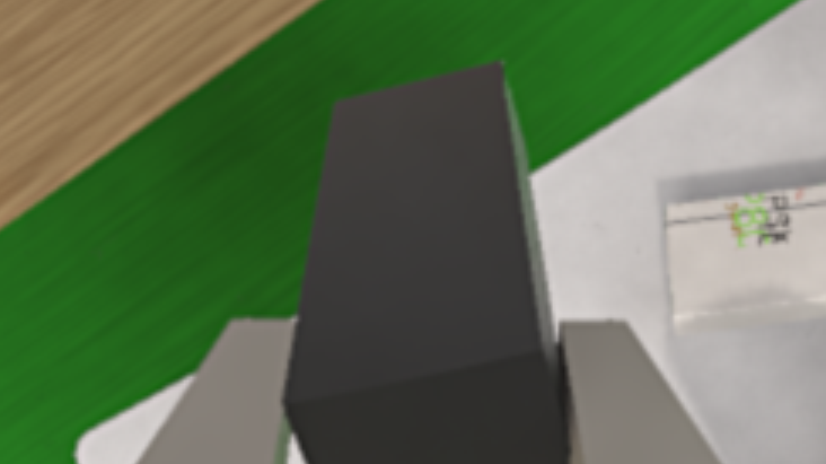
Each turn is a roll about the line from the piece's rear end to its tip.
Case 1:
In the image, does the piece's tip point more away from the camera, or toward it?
away
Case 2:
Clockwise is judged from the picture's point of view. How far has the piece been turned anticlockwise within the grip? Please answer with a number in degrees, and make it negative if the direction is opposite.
15
